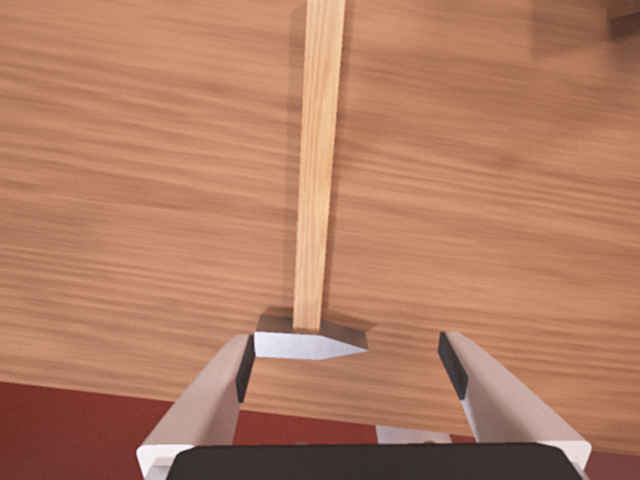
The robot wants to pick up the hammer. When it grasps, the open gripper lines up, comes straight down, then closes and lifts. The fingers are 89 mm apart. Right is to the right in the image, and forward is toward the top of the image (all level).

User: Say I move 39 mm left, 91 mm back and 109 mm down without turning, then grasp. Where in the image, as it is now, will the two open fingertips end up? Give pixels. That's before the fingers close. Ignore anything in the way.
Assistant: (240, 348) and (341, 347)

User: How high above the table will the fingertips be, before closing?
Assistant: 11 mm

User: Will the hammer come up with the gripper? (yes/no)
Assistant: no
